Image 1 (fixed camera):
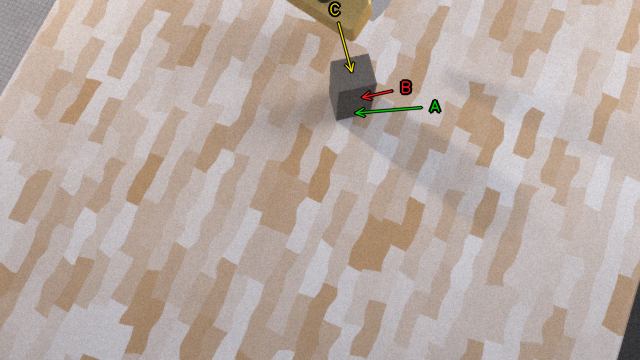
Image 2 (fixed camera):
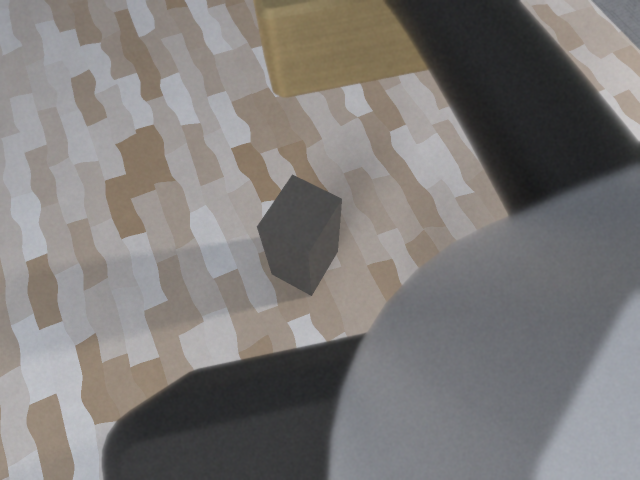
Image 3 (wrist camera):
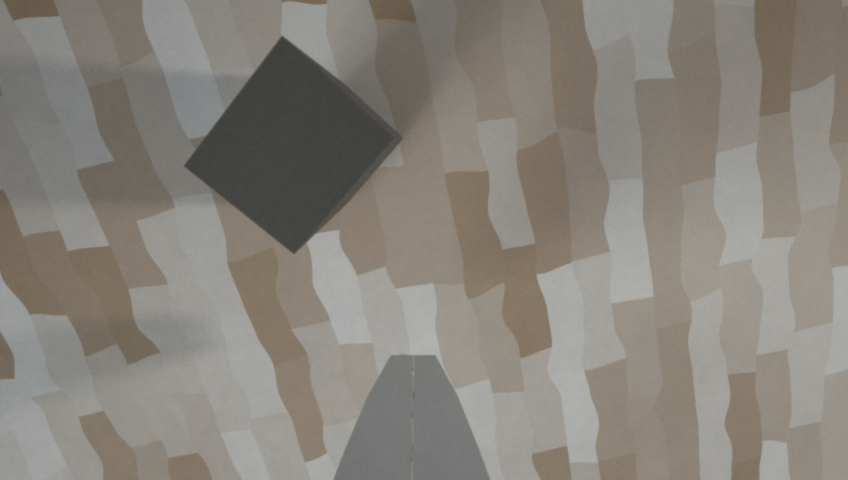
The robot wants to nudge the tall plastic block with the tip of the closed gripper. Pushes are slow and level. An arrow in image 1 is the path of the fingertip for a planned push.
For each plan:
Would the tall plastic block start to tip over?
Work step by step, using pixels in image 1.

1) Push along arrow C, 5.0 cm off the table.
Center of mass: (351, 88)
Path: (338, 22) to (351, 71)
The push is 5.0 cm up, and the edge of the base is 1.2 cm past the center of mass.
Tipping takes table friction over about 0.2, and most tables have more.
Answer: Yes
